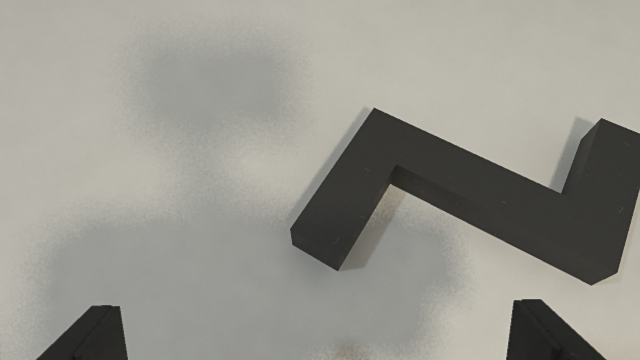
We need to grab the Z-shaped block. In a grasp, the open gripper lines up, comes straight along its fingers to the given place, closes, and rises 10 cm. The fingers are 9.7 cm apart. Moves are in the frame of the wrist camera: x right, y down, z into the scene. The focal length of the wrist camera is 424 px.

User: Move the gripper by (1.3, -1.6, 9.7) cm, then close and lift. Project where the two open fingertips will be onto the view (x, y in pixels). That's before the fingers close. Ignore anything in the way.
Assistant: (244, 229) and (445, 226)

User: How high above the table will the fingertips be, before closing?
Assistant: 2.3 cm

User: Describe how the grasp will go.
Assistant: It slips out of the fingers as they lift.

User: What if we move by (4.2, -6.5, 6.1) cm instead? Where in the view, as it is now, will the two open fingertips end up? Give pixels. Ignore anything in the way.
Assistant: (302, 115) and (546, 113)

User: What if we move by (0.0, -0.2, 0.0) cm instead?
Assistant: (125, 329) and (508, 323)

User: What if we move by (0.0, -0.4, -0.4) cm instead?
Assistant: (117, 328) and (516, 322)
